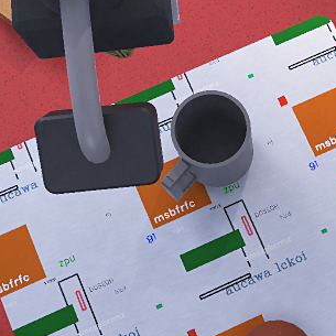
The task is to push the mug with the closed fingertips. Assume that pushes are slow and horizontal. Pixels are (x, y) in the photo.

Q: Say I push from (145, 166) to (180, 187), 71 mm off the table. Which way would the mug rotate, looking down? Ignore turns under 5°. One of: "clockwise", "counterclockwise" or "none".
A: counterclockwise
